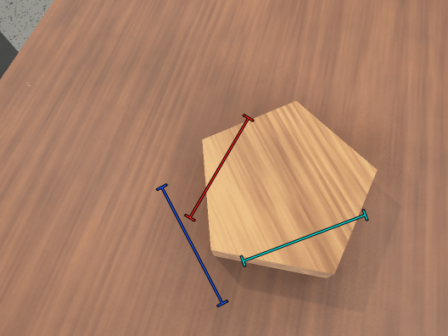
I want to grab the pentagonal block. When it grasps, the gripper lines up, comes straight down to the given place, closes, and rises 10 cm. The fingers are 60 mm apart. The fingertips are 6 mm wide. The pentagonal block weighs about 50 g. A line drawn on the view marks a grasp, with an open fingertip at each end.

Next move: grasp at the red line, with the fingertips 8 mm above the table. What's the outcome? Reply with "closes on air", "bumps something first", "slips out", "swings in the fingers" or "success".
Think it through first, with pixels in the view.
Open fingertips: (189, 217) and (248, 117)
Way in: clear.
The fingers overlap it by 10 mm from their tips.
They meet a corner or a slope.
That's too steep for friction to hold.
Answer: slips out
